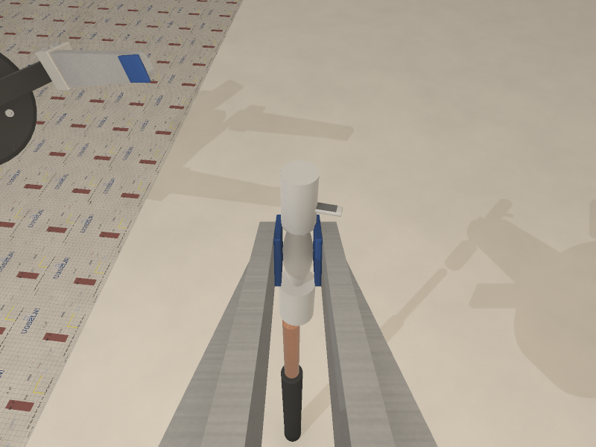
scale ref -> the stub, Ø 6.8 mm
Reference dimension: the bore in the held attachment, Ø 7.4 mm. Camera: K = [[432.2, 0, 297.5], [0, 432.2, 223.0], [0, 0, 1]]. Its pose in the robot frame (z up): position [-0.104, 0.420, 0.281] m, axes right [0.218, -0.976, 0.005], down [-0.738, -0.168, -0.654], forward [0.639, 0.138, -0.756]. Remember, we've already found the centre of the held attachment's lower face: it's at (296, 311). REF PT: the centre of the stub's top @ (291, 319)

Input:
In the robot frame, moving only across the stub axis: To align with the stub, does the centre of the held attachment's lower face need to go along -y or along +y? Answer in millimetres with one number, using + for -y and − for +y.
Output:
-2.0

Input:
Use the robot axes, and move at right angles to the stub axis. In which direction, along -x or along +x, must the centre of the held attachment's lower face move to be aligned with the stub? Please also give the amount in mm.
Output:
0.1 mm -x

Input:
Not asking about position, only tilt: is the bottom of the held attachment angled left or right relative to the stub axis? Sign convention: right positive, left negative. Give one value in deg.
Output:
-1

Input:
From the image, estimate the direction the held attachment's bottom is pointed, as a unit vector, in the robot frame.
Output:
[-0.06, 0.00, -1.00]

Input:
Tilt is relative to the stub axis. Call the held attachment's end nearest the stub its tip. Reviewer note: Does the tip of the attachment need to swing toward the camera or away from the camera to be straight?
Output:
The tip needs to swing 4° away from the camera.

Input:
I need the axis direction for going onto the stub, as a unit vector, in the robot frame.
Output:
[0.00, 0.00, -1.00]
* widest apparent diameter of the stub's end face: 11 px
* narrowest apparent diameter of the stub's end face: 10 px
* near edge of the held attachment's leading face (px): (296, 326)
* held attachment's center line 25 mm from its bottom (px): (297, 269)
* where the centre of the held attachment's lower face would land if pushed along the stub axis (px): (296, 320)
